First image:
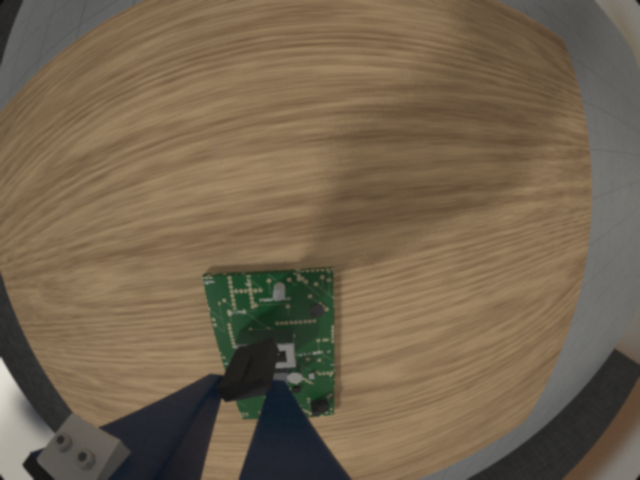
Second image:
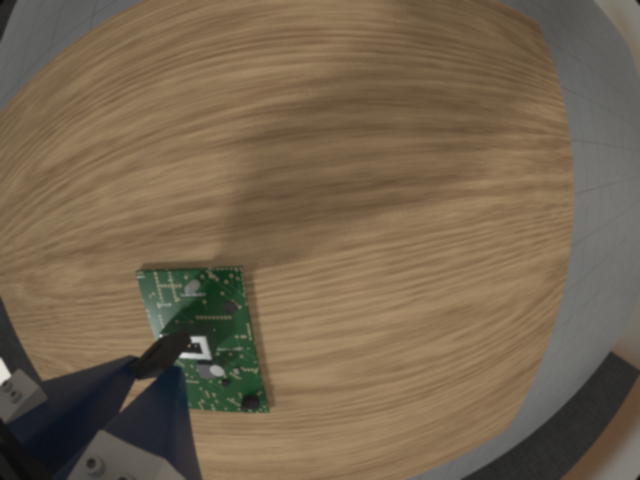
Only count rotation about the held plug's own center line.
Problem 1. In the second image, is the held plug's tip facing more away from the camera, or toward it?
Away
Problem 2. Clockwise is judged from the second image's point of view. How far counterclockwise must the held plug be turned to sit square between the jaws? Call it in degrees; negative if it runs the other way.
-21
